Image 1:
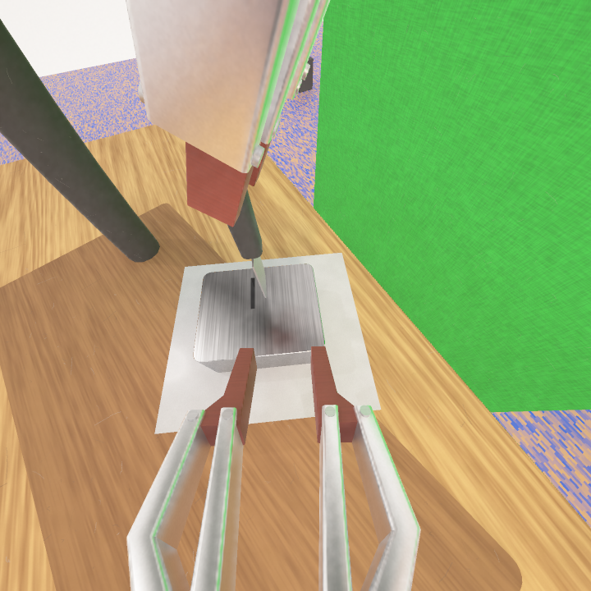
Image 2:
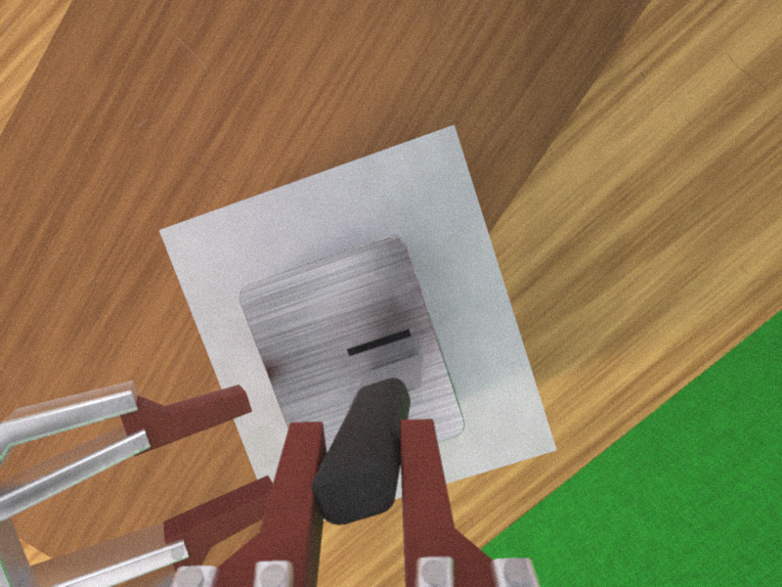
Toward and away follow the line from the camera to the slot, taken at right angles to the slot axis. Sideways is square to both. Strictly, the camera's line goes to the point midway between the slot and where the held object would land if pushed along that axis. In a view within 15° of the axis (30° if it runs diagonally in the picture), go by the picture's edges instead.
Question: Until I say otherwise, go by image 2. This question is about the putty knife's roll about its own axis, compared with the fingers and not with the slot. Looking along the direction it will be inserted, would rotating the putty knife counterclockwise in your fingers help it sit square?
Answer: No

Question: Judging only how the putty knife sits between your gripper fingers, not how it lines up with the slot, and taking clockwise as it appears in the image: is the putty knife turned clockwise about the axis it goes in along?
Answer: No

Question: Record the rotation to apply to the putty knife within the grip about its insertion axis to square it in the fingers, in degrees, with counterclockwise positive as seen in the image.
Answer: -19°

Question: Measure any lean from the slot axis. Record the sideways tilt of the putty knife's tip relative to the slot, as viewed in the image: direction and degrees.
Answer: Right, 3°

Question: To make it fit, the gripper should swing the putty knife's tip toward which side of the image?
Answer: Left

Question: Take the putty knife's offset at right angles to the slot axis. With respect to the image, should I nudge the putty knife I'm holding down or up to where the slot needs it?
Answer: up

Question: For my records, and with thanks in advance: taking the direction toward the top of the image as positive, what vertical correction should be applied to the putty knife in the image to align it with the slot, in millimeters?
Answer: +8.8 mm

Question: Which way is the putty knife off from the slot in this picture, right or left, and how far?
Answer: Right, 7.3 mm

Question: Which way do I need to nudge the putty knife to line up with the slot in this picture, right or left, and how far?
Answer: Left, 7.3 mm

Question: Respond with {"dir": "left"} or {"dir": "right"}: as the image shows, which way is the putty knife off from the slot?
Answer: {"dir": "right"}
